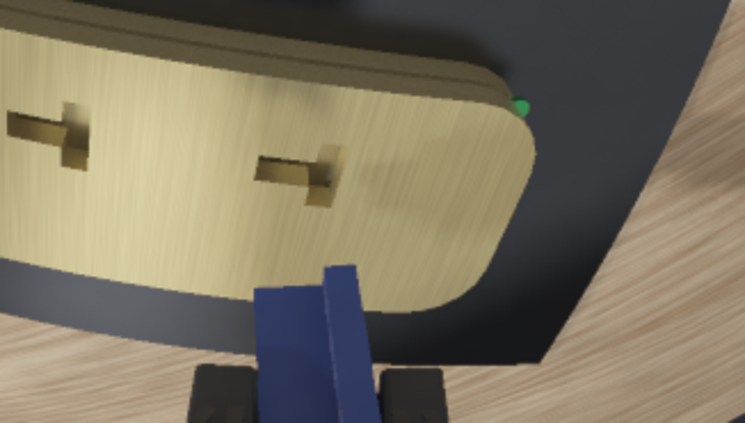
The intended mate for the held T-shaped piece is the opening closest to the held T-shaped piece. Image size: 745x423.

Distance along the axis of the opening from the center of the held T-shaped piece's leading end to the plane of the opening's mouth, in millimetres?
35.0 mm
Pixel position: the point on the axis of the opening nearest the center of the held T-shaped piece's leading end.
(305, 295)
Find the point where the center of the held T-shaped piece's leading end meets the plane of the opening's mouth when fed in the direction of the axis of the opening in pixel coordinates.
(297, 173)
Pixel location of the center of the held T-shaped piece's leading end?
(303, 295)
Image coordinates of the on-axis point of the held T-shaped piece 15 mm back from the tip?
(310, 365)
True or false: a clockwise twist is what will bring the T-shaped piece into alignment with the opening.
True
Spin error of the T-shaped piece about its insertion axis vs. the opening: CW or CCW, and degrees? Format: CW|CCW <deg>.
CCW 11
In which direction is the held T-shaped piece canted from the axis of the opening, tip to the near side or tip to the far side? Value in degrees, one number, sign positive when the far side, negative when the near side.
-6
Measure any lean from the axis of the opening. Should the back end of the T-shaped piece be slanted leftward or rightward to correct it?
It should be slanted leftward.
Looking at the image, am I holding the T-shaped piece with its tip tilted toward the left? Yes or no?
Yes
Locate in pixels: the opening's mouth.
(298, 173)
